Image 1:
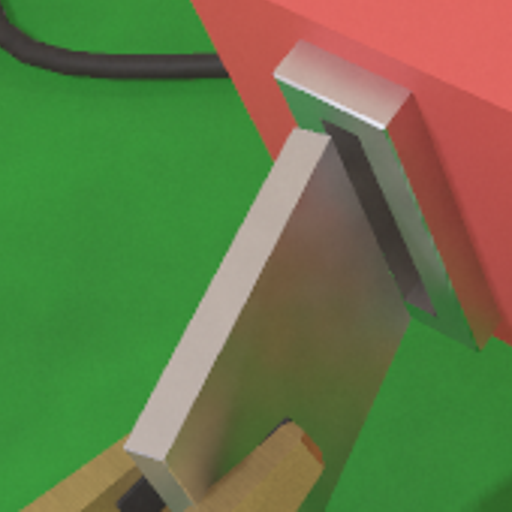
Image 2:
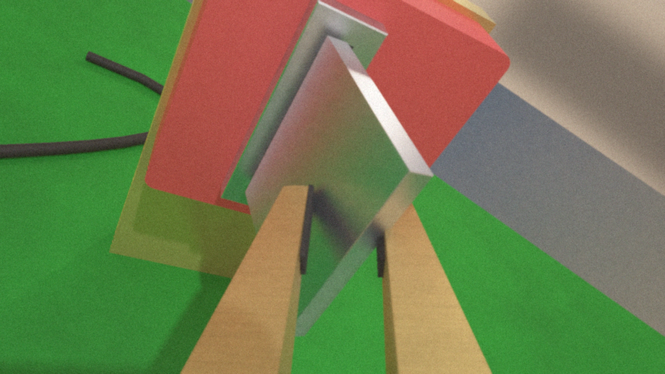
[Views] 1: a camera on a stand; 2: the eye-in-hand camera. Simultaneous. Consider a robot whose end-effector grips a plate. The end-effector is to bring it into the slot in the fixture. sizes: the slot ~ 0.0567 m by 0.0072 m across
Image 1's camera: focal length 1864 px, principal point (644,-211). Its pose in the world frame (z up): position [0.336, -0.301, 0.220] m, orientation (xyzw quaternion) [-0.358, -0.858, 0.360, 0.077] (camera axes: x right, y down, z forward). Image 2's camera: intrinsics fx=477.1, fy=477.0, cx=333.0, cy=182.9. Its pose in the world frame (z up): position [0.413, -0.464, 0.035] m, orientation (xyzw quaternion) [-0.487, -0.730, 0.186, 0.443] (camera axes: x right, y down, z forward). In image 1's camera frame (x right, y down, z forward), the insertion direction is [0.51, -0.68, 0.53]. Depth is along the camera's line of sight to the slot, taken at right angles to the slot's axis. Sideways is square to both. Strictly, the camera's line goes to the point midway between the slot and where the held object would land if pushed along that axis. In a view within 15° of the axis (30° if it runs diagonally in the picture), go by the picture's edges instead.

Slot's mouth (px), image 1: (382,224)
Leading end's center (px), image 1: (356,228)
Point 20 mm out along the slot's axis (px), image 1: (305,330)
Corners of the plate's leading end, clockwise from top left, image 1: (294,126), (331,135), (411,317), (379,308)
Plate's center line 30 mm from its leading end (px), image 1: (270,406)
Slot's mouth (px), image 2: (295,125)
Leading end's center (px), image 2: (291,124)
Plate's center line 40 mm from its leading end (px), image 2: (334,231)
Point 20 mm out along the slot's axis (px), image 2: (300,169)
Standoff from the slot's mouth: 3 mm
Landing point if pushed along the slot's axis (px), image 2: (290,118)
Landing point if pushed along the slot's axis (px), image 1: (368,212)
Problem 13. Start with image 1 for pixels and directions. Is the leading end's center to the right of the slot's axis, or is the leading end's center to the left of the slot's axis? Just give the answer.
Left
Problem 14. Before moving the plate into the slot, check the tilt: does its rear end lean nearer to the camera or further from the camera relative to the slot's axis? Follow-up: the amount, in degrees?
Nearer, 6°
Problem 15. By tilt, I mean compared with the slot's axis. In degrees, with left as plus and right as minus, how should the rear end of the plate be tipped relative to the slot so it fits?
+10°
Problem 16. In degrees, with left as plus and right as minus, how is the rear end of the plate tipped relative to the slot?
-10°
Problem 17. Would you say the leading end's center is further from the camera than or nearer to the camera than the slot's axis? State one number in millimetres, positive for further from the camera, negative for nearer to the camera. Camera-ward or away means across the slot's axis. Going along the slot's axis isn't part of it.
0
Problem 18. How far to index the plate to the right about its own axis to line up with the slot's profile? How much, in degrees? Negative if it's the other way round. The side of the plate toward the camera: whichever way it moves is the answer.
0
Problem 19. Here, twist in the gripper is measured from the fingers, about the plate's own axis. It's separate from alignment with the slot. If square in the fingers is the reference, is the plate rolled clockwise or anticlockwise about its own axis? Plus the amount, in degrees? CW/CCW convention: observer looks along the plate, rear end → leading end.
Clockwise, 29°
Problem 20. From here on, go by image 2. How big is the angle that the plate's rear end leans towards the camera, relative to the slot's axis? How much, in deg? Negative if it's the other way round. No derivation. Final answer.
-5
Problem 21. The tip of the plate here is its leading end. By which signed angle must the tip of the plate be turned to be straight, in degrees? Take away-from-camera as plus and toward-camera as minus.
+5°
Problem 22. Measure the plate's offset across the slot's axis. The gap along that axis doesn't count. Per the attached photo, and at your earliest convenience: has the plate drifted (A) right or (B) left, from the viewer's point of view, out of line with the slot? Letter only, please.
B
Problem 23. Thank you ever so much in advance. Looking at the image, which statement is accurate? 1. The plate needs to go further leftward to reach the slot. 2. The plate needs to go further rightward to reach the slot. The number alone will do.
2
